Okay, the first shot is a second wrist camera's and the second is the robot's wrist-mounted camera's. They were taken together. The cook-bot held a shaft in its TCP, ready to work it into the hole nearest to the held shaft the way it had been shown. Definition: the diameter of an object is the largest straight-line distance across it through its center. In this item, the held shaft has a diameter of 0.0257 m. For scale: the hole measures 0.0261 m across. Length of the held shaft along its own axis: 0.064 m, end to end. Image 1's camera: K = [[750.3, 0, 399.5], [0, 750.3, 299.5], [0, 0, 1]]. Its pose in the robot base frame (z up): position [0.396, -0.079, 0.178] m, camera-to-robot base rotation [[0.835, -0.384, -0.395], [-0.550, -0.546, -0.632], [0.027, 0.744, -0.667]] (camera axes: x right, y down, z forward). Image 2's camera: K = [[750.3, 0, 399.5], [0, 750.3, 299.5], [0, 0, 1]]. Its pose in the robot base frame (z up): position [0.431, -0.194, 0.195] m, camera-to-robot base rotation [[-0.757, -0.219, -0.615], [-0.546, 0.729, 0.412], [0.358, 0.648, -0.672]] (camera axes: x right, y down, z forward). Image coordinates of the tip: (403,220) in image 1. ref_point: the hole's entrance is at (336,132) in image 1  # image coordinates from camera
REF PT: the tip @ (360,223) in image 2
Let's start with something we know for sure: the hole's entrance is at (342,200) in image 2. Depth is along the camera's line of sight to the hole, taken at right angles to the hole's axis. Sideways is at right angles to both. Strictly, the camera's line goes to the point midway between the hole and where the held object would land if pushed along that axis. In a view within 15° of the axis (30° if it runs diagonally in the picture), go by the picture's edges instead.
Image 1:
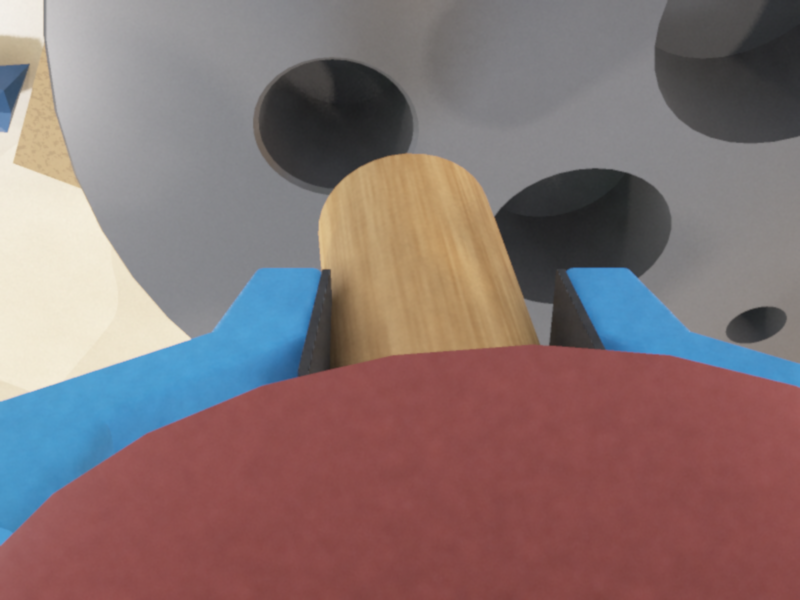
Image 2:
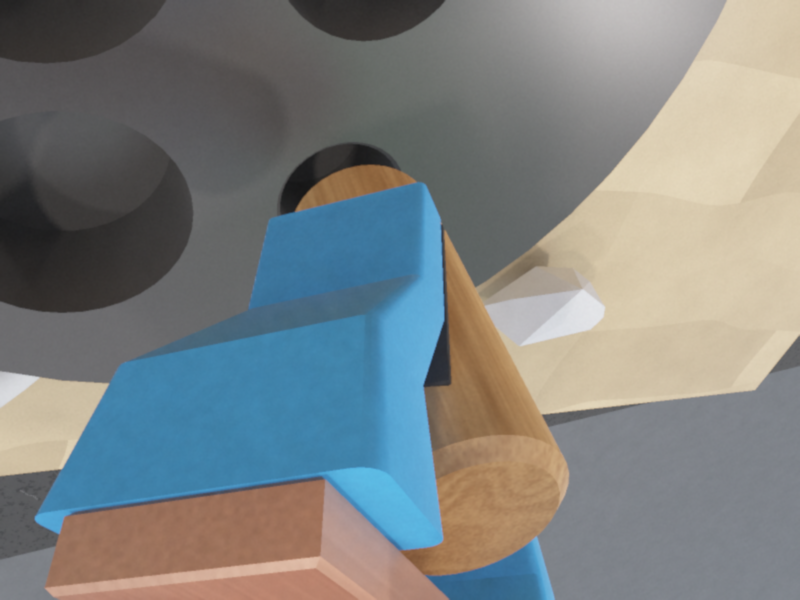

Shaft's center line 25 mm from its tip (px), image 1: (429,338)
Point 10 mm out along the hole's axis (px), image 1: (334,169)
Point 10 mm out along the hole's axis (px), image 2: (357,228)
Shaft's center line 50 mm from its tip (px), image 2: (439,433)
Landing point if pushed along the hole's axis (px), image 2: (326,161)
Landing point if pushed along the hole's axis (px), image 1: (399,136)
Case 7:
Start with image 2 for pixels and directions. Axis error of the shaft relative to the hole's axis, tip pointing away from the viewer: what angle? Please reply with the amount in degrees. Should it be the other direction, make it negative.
5.8
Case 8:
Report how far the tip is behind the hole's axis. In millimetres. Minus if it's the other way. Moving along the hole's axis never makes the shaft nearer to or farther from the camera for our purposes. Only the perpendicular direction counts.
-10.7
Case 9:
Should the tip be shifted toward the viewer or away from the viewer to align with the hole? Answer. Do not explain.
Away
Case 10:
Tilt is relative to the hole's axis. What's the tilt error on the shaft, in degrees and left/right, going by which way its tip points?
5.0° right
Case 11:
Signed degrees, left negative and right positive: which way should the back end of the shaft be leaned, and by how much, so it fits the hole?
+5.0°
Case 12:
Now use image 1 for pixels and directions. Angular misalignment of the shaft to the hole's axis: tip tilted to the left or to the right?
Left
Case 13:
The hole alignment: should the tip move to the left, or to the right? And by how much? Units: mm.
Left, 10.7 mm
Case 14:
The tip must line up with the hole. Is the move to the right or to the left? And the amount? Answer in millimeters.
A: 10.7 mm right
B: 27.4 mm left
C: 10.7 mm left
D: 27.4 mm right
C
